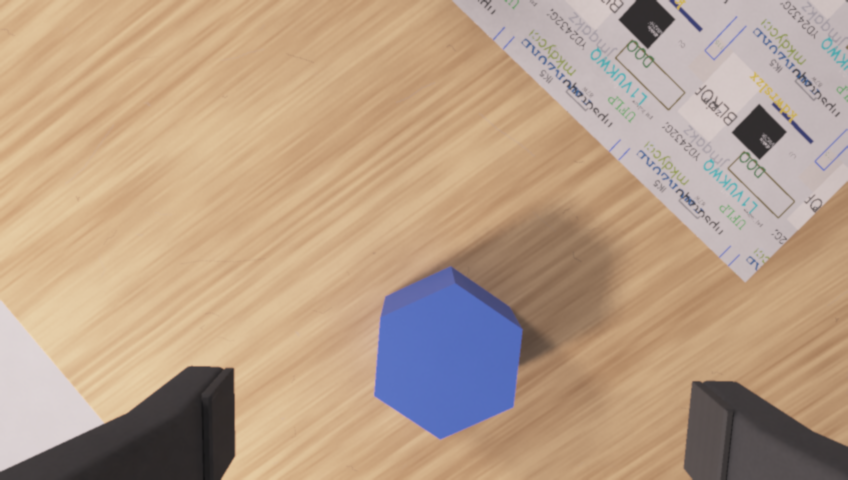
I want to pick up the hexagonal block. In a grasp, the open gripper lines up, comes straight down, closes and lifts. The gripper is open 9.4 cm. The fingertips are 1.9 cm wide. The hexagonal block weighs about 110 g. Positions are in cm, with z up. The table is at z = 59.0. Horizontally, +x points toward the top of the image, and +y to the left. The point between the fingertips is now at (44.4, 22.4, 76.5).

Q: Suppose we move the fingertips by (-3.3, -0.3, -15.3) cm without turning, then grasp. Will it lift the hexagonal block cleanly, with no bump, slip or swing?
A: Yes

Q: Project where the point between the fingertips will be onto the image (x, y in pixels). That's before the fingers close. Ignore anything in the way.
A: (447, 342)

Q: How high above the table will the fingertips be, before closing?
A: 2.2 cm

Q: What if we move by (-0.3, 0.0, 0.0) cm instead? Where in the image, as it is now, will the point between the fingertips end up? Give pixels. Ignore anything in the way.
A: (461, 431)

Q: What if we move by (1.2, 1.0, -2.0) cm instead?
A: (413, 332)

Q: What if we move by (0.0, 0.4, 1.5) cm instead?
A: (443, 453)
